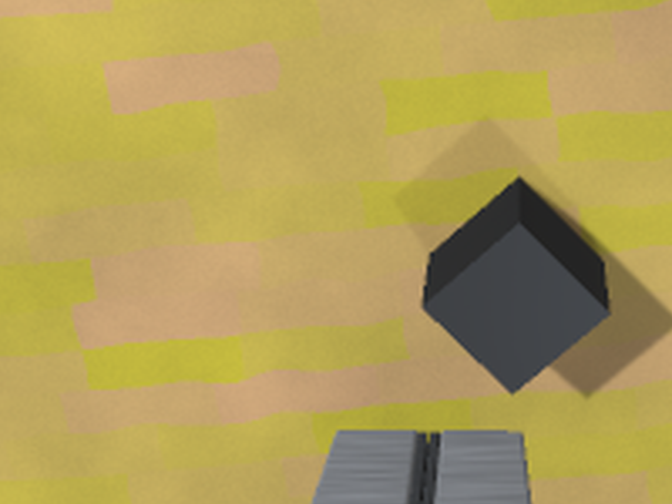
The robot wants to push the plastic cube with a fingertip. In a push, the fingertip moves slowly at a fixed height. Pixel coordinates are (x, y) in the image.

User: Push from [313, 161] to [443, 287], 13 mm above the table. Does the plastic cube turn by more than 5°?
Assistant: Yes.
